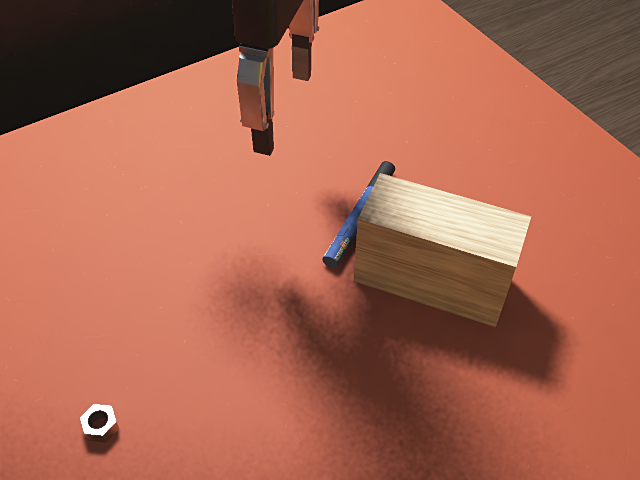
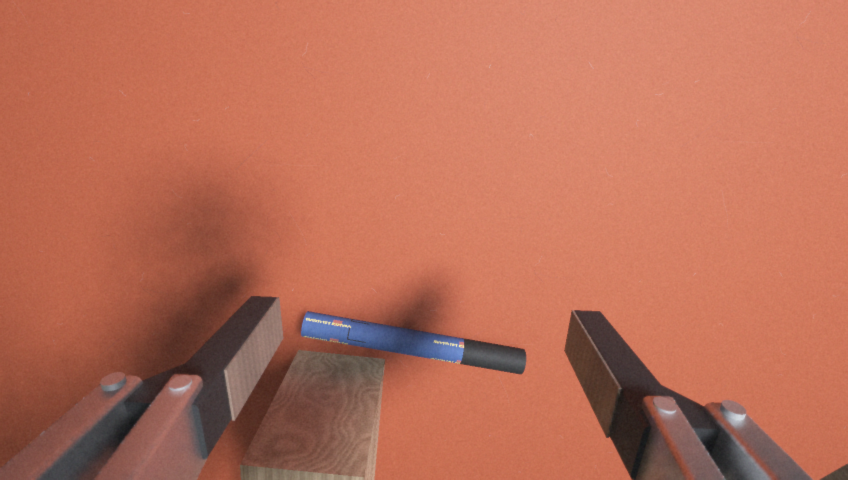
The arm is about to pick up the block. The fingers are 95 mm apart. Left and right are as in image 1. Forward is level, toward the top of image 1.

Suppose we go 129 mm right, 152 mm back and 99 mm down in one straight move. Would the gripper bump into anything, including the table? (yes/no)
yes
